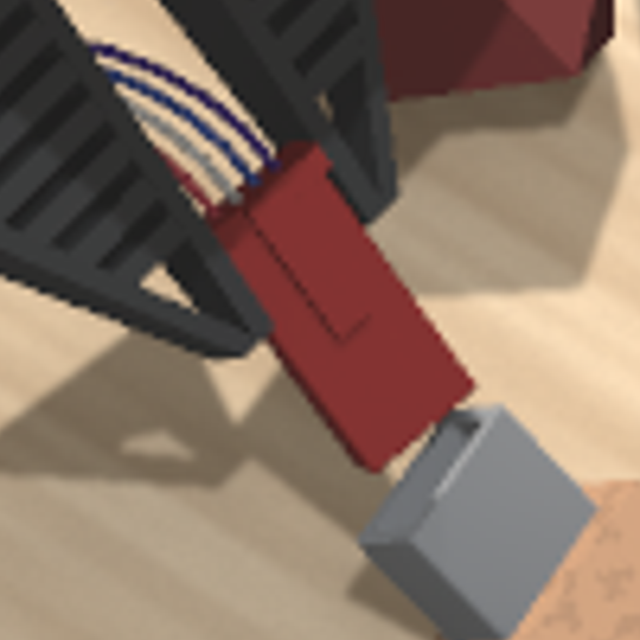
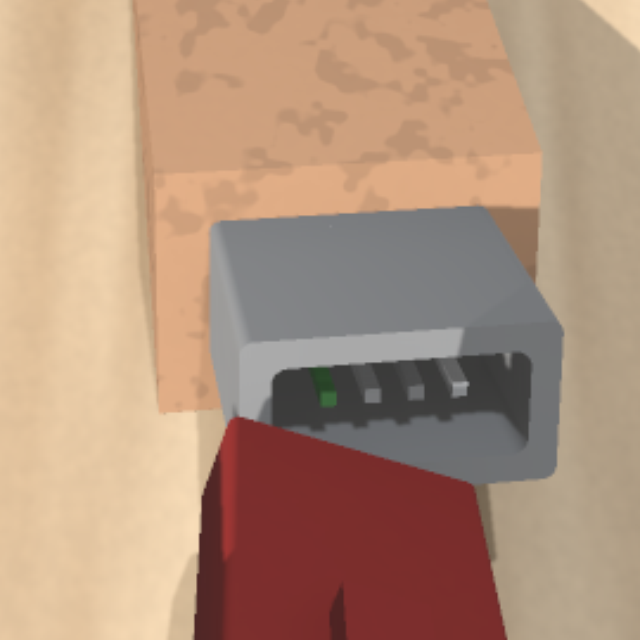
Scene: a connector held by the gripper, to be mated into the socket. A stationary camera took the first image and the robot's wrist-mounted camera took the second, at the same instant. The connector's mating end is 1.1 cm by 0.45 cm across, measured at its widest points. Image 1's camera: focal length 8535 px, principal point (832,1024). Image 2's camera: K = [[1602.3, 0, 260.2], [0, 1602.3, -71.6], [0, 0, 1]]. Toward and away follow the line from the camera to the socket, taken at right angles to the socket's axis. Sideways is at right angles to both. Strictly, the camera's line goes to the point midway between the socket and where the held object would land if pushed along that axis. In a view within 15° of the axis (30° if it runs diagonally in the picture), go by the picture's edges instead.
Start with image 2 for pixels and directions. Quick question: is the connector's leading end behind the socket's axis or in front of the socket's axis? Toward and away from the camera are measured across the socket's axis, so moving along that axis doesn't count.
behind

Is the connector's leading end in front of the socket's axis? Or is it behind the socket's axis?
behind

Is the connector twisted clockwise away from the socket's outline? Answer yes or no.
Yes

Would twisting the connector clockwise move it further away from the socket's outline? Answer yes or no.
Yes

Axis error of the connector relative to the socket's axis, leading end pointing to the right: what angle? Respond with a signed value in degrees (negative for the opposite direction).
8

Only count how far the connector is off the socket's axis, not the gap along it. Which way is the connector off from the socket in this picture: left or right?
left

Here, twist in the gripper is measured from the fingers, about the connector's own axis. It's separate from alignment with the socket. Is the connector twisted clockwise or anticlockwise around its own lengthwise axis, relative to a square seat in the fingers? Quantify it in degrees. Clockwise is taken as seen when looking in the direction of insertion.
18° clockwise
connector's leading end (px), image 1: (418,428)
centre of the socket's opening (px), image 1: (429,474)
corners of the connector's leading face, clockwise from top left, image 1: (355,468), (460,380), (481,388), (376,476)
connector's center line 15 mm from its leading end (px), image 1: (311,281)
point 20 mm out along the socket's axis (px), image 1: (266,302)
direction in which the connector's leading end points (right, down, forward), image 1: [0.54, 0.74, 0.42]
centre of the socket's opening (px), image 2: (401,412)
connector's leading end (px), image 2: (338,489)
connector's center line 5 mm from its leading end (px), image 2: (343,565)
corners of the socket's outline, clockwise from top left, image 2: (271,370), (532,351), (527,453), (270,474)
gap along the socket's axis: 2.0 mm
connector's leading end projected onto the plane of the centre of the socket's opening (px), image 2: (329,462)
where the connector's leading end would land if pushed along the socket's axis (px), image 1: (434,445)
